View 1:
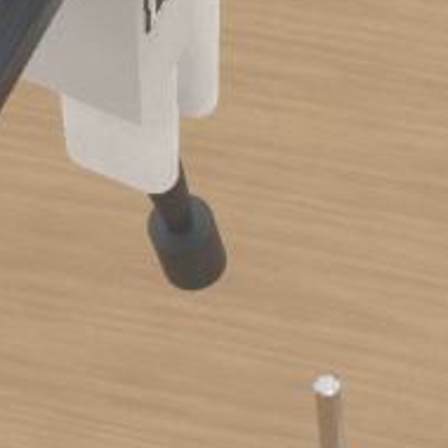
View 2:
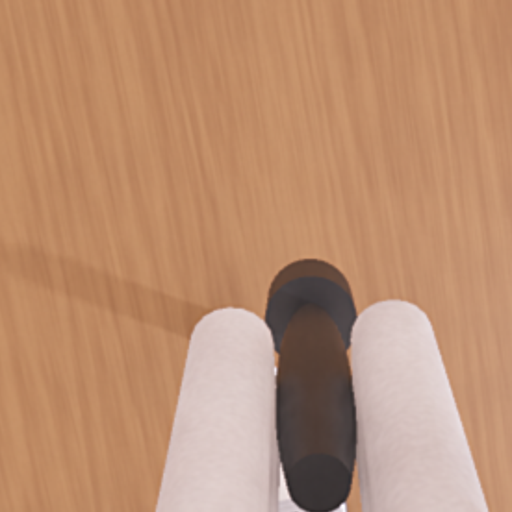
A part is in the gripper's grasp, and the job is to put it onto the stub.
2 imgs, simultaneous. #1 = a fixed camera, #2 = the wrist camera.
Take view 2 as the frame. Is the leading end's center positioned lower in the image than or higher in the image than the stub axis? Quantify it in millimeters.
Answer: Higher, 28.1 mm
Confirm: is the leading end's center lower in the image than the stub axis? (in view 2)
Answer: No
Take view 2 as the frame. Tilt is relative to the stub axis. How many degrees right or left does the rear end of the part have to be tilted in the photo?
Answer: 12° right.
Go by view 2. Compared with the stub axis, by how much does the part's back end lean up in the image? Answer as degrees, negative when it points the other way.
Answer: -2
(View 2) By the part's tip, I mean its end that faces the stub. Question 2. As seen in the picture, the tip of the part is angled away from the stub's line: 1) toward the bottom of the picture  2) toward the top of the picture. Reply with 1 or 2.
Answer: 2
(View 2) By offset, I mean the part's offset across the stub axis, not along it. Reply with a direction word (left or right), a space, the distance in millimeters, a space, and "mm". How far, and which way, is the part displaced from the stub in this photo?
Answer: left 3.0 mm
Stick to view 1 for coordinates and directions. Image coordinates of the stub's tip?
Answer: (326, 383)
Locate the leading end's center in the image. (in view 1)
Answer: (194, 262)
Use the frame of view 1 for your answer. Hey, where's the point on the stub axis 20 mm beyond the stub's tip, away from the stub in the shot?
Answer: (321, 327)
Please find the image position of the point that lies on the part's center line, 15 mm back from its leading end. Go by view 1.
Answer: (182, 228)
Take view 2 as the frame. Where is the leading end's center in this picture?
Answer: (310, 300)
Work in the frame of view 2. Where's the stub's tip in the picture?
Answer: (290, 417)
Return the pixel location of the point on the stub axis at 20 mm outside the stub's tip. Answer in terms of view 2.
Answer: (313, 445)
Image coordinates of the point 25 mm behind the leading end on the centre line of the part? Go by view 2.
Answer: (311, 333)
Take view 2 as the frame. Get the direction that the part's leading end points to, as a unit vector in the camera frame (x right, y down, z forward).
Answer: [-0.05, -0.22, 0.97]
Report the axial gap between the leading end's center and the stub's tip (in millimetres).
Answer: 30.8 mm
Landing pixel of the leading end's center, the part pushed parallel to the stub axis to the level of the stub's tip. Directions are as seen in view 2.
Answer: (273, 276)
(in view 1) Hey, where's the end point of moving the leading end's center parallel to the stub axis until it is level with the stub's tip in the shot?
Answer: (209, 351)
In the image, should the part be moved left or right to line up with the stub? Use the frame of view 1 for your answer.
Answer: Right
